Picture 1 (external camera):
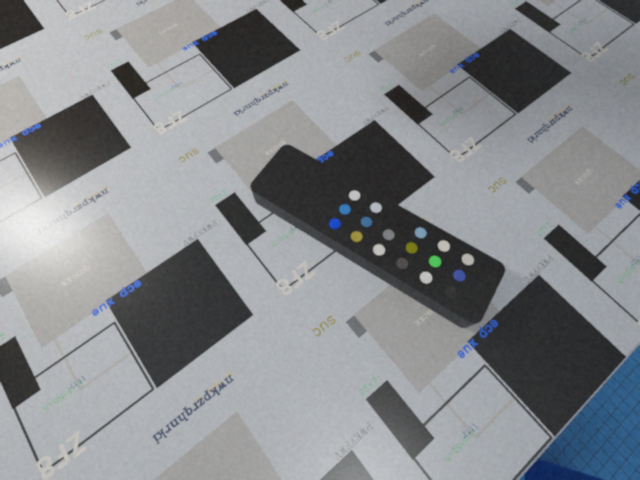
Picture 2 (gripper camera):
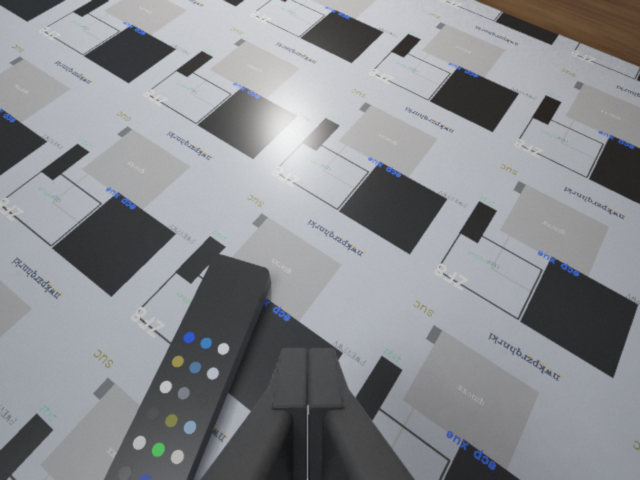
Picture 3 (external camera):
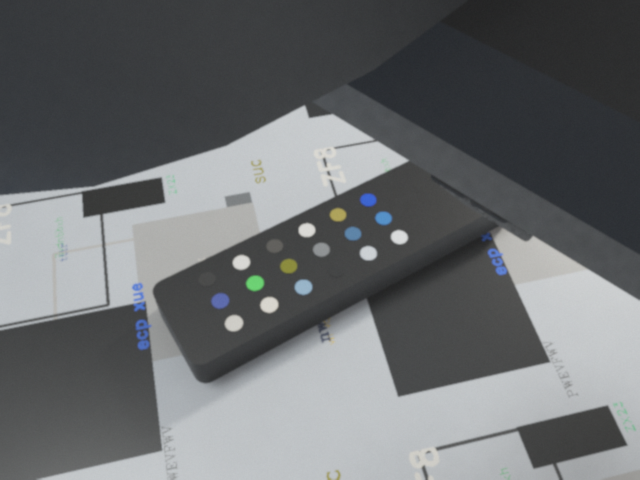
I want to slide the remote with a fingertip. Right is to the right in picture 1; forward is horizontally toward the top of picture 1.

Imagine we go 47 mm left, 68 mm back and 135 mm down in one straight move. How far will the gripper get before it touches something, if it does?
About 130 mm
